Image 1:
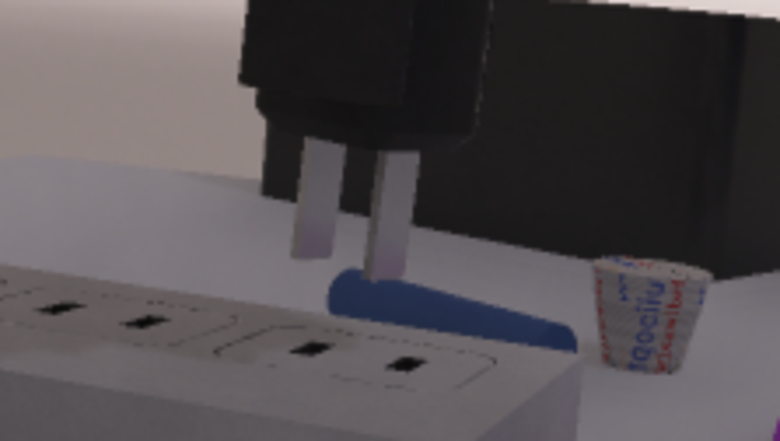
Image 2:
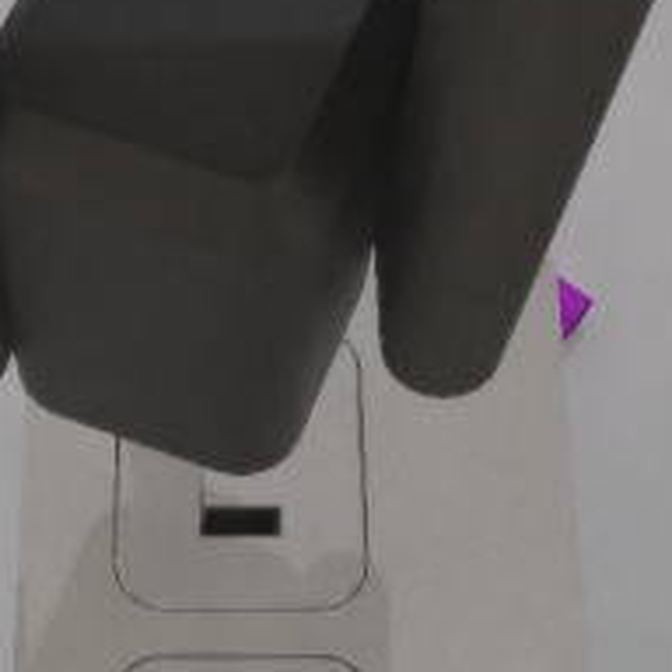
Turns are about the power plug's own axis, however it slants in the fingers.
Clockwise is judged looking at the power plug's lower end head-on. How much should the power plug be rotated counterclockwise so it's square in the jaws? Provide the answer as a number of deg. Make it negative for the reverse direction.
-22
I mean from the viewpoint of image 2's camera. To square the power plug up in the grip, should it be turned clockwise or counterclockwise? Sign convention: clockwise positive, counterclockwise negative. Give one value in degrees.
-22
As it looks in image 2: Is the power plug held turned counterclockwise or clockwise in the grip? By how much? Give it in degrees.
22 degrees clockwise
